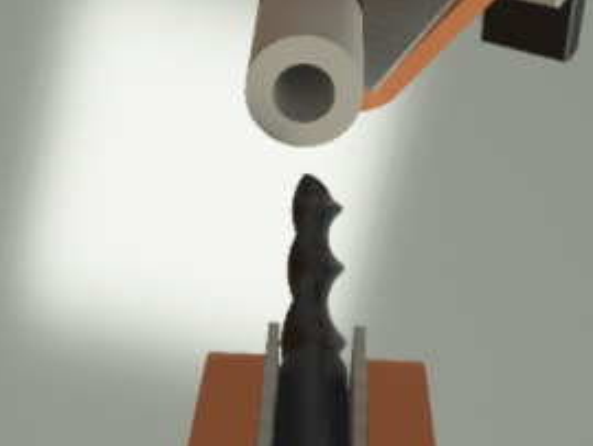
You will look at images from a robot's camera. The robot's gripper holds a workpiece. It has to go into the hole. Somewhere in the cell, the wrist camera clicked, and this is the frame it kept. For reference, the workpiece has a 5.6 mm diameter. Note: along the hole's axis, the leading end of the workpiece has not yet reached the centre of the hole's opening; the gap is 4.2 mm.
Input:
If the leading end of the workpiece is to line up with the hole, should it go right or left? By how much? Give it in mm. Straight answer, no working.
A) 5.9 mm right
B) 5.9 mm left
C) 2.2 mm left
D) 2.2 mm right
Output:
C

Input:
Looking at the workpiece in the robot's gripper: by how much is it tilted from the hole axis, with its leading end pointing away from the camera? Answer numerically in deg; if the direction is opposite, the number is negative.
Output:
+9

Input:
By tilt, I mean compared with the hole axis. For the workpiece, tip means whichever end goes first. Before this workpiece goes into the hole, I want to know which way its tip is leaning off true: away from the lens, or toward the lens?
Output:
Away from the lens

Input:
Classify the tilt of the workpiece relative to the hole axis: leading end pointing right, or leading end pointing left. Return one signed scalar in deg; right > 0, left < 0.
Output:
0

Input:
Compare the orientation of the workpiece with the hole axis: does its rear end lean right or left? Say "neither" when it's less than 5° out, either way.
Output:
neither

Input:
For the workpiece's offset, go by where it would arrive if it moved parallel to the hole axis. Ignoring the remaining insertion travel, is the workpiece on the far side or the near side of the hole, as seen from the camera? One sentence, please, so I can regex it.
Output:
It is on the far side.

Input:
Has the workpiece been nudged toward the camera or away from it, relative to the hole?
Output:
Away from it
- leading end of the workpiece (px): (317, 193)
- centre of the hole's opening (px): (303, 93)
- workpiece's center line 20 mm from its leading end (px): (315, 276)
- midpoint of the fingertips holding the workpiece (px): (313, 388)
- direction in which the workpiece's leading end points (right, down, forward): [0.05, -0.55, 0.83]
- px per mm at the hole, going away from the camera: 8.8
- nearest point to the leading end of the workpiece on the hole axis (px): (302, 112)
